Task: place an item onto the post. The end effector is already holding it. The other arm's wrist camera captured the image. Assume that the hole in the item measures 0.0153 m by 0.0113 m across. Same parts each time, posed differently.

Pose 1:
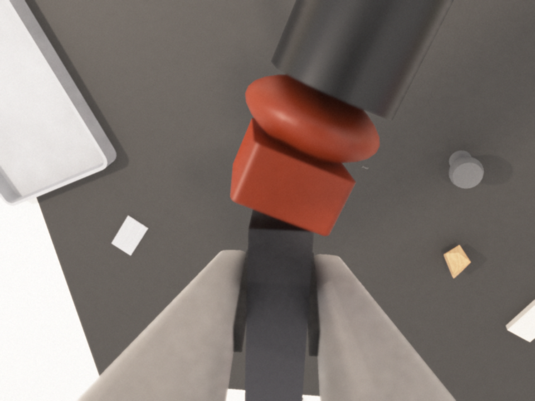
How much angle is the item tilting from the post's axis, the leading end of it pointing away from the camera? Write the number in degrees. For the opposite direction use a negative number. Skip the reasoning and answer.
0
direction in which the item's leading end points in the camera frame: [-0.39, 0.87, 0.30]

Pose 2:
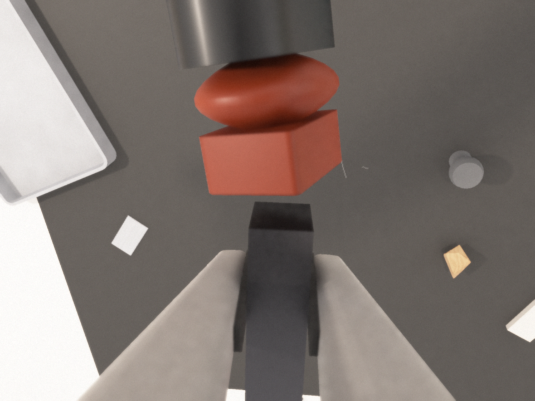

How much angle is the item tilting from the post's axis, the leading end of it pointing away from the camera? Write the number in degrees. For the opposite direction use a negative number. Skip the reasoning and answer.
0
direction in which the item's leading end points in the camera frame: [0.14, 0.95, 0.29]

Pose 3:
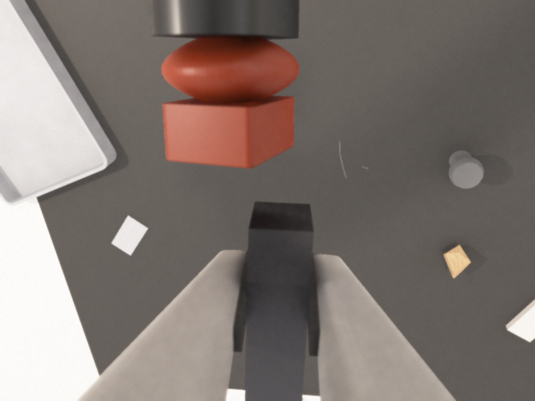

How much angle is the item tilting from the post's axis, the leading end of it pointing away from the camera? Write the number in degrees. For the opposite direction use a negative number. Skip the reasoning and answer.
0
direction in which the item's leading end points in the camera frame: [0.00, 0.95, 0.30]

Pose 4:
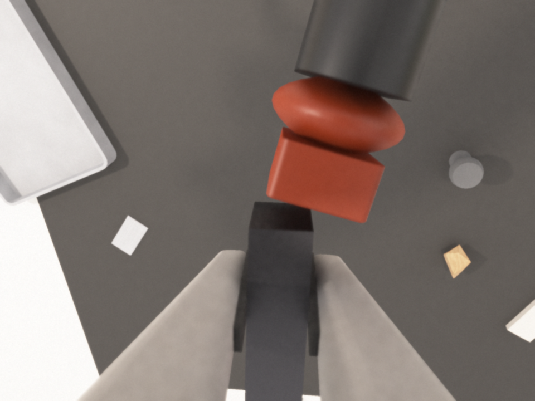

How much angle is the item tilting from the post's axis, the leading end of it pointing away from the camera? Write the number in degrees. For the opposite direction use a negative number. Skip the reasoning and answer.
-4
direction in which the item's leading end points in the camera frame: [-0.27, 0.93, 0.24]

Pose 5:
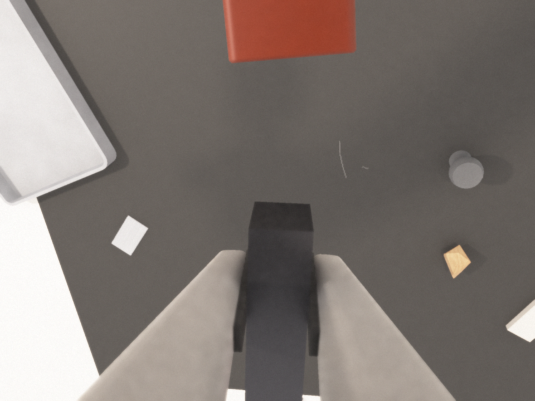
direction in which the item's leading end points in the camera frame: [0.08, 0.95, 0.31]

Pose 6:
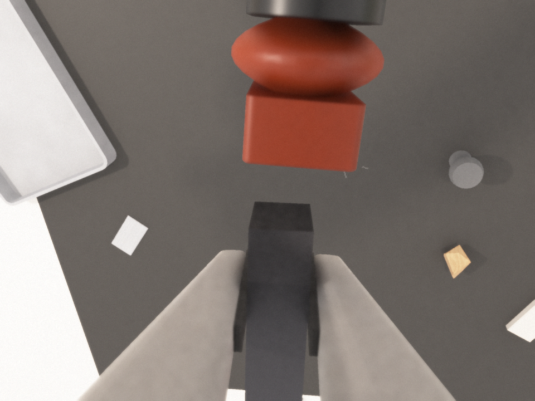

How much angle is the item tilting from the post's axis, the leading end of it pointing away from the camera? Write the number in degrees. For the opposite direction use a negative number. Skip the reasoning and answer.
2
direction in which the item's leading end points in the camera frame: [-0.08, 0.93, 0.35]

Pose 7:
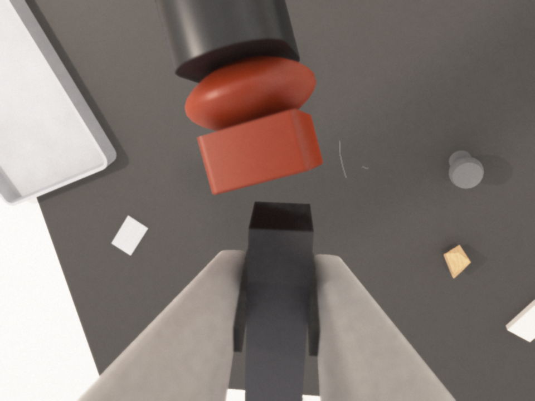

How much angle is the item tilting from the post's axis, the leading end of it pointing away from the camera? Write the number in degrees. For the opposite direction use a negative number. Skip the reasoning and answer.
-13
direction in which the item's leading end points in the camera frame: [0.26, 0.96, 0.07]

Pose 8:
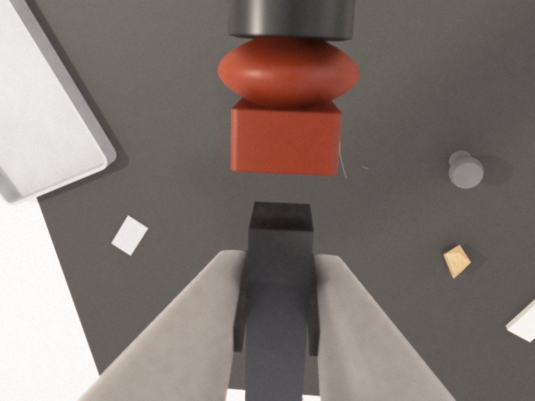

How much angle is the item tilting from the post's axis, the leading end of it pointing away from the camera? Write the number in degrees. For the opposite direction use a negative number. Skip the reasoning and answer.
0
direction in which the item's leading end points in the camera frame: [-0.03, 0.95, 0.31]
